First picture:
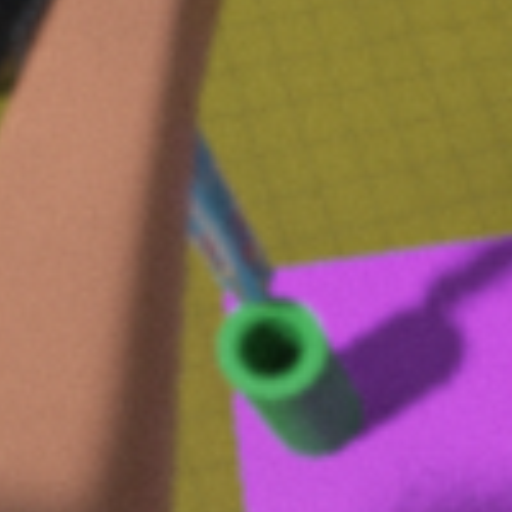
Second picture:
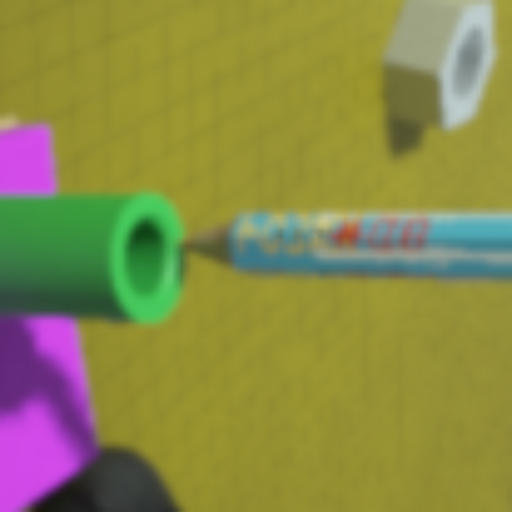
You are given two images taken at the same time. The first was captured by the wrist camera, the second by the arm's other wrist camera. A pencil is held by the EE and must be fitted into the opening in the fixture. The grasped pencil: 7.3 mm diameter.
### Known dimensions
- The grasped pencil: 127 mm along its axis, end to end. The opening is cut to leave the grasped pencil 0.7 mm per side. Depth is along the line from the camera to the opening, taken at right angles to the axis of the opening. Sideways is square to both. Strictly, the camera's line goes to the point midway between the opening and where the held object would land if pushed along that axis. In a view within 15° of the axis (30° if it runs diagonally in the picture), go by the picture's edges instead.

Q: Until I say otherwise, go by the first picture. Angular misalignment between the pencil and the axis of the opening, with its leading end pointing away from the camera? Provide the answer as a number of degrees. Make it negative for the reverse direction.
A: 0
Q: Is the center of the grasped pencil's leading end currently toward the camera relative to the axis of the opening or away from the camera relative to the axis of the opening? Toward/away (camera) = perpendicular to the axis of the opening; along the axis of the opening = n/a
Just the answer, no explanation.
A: away
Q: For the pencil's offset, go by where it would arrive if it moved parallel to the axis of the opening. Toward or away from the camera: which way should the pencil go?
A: Toward the camera
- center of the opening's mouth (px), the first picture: [270, 345]
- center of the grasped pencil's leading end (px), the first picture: [263, 304]
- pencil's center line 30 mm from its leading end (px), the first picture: [216, 224]
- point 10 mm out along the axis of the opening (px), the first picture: [256, 323]
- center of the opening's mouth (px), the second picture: [150, 258]
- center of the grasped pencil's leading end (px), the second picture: [179, 243]
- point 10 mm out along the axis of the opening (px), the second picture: [218, 259]
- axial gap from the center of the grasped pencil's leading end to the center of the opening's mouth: 0.0 cm
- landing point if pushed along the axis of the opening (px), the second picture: [178, 243]
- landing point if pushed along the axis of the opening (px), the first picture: [264, 305]
